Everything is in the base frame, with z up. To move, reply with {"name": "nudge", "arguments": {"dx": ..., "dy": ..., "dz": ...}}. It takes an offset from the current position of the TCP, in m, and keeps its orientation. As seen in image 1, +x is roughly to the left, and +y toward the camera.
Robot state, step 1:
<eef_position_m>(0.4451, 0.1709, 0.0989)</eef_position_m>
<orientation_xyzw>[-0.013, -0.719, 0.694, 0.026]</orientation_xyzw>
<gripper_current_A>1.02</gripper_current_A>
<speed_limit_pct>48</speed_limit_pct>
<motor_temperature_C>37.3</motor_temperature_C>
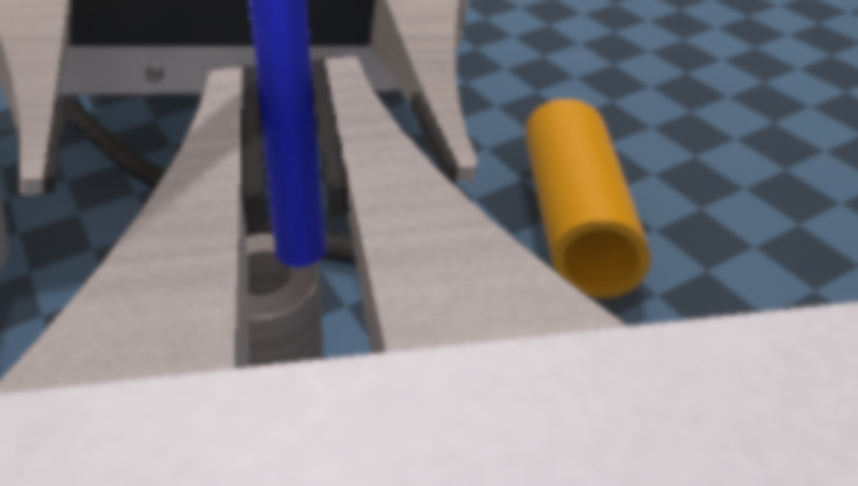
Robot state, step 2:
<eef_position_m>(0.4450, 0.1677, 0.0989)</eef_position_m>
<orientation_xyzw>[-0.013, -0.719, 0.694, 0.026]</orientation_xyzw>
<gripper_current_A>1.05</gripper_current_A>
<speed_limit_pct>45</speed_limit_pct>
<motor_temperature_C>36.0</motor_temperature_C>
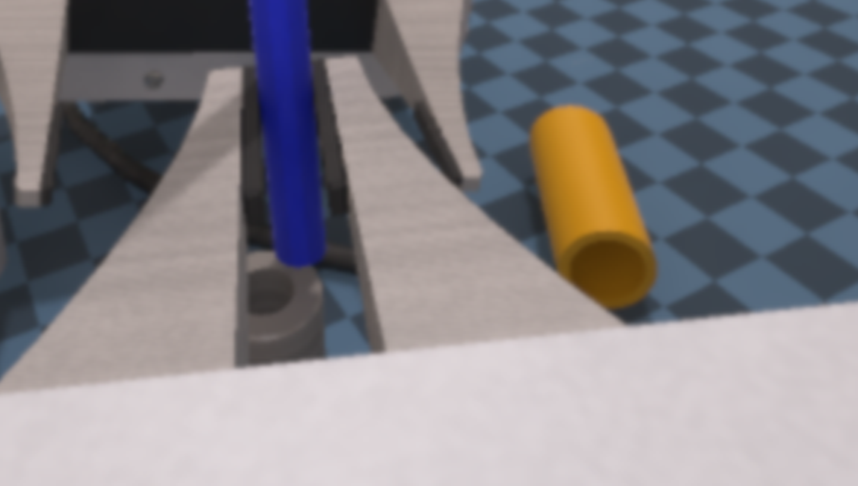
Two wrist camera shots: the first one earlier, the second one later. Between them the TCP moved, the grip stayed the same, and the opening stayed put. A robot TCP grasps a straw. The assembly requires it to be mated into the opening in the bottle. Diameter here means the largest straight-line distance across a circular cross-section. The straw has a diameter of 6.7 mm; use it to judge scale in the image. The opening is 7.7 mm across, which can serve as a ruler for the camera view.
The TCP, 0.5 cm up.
{"name": "nudge", "arguments": {"dx": 0.0000, "dy": 0.0000, "dz": 0.0050}}
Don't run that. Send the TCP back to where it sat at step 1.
{"name": "nudge", "arguments": {"dx": 0.0001, "dy": 0.0032, "dz": 0.0000}}
